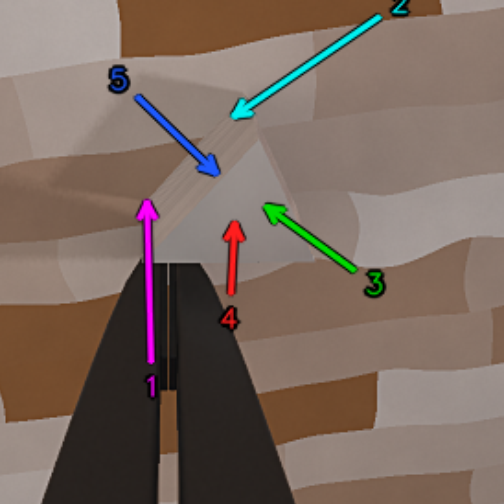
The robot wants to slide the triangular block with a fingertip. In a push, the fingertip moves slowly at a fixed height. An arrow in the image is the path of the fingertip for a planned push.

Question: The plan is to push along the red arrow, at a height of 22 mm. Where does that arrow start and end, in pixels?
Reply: From (231, 292) to (234, 224)

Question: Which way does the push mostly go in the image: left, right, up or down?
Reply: up

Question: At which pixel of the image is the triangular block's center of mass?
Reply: (233, 193)

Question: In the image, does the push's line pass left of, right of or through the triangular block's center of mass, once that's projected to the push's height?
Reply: Through it

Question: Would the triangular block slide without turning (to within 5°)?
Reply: Yes
